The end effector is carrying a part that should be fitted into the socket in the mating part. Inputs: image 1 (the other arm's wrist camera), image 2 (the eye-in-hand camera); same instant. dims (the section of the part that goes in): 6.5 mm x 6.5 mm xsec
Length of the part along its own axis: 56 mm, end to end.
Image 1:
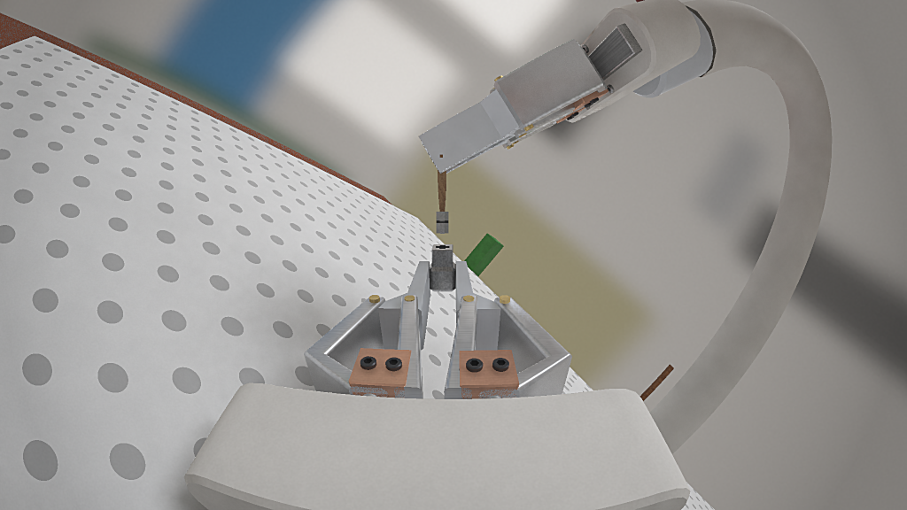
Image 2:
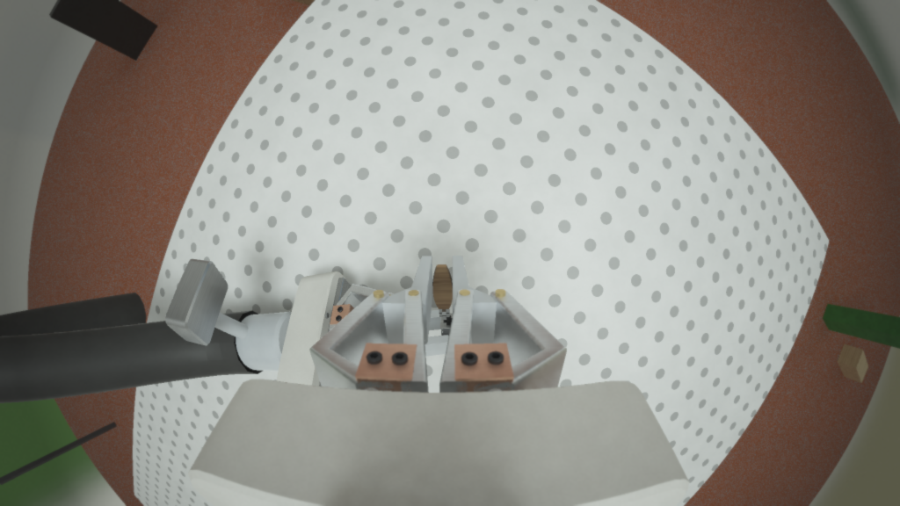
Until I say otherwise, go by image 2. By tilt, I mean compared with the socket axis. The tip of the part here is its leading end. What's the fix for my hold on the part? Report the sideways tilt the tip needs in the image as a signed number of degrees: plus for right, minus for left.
8°
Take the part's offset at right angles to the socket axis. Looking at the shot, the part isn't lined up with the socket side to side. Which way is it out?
Left
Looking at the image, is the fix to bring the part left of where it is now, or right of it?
The fix is to bring it right.
